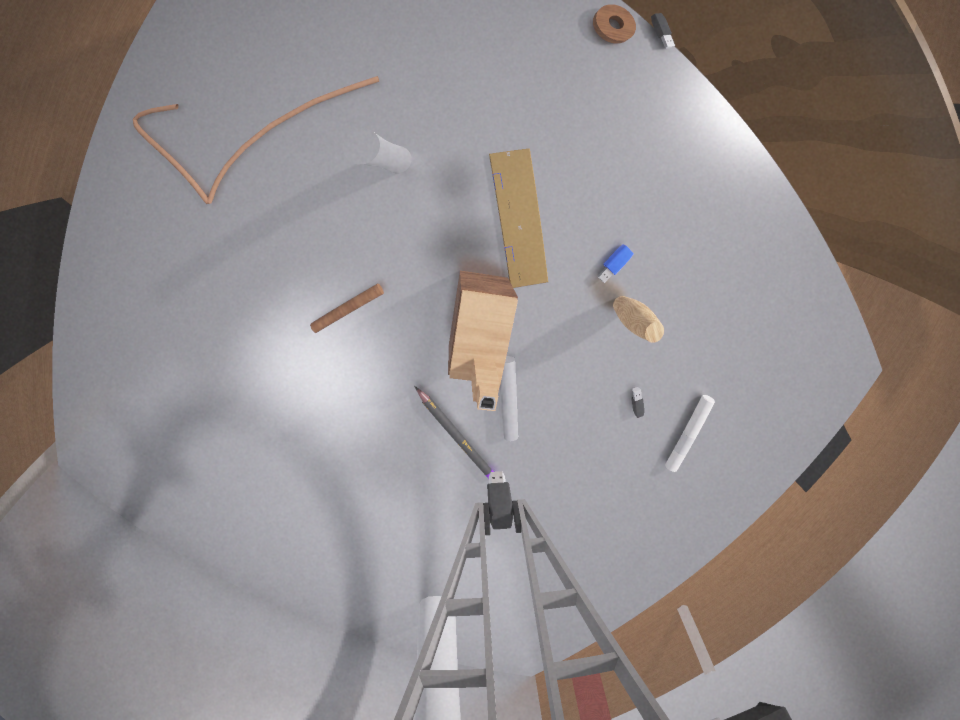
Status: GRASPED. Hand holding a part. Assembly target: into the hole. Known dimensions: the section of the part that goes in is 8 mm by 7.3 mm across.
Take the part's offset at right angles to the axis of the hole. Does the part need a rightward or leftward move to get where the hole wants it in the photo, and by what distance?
Rightward, 1.0 mm

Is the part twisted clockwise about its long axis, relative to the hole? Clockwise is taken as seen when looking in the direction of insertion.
no

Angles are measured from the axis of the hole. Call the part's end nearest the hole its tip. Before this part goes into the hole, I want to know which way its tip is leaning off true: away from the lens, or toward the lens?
Away from the lens

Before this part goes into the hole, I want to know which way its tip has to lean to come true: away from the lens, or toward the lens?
Toward the lens
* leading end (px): (496,477)
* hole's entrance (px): (487,402)
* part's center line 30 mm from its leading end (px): (501,515)
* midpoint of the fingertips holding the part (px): (500,505)
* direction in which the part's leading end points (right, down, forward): [-0.03, -0.30, 0.95]
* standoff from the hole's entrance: 76.3 mm
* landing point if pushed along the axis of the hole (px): (485,400)
